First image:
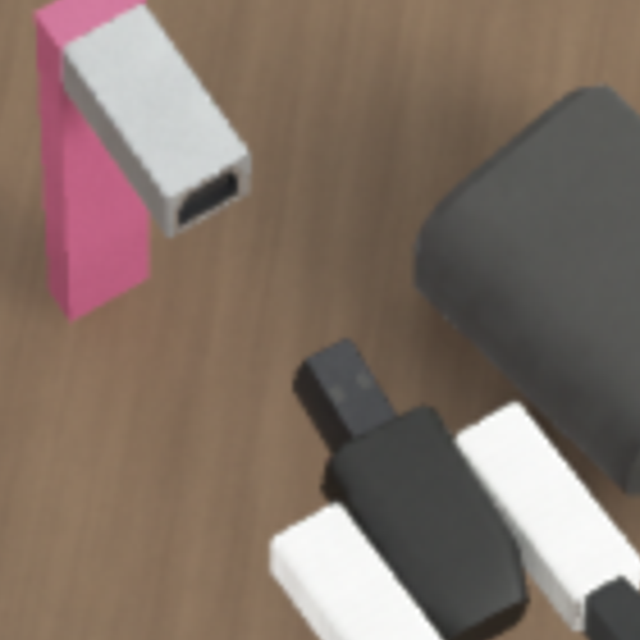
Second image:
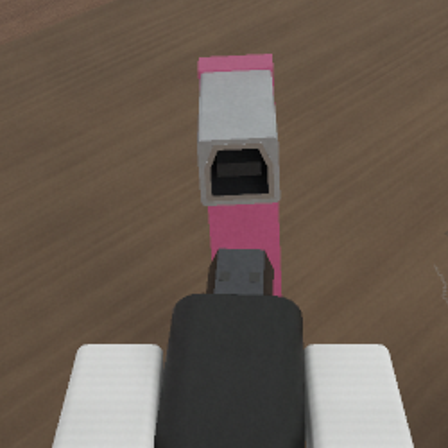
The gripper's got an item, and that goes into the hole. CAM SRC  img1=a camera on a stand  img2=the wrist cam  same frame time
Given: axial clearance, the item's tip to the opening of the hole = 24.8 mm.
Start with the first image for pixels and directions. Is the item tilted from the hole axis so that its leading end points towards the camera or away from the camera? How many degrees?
Towards, 1°
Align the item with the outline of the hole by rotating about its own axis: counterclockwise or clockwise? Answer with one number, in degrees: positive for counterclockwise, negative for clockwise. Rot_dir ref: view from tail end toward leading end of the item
+3
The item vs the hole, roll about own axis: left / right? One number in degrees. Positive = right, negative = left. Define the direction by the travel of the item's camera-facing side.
+3
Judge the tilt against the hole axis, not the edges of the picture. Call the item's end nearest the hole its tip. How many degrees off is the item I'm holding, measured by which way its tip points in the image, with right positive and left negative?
3°
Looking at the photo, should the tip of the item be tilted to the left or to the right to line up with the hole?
To the left.
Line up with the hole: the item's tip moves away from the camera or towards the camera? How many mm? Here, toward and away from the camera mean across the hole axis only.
Away, 0.1 mm
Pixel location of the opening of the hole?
(208, 196)
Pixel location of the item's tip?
(323, 359)
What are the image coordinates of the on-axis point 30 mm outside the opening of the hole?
(347, 394)
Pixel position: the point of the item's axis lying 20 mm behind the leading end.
(410, 503)
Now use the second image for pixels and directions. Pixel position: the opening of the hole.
(239, 172)
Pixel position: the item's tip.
(241, 271)
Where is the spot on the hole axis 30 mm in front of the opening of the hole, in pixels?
(242, 297)
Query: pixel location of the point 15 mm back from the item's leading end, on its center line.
(236, 354)
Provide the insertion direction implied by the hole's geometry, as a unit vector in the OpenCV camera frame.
[-0.01, -0.46, 0.89]
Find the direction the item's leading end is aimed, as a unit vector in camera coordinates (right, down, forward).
[0.04, -0.49, 0.87]
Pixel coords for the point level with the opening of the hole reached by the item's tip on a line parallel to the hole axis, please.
(238, 171)
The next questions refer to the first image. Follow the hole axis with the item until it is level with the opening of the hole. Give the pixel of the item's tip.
(208, 196)
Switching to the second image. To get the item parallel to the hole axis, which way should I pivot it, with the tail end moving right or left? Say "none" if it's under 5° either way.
none
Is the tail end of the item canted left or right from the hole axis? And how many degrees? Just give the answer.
Left, 3°
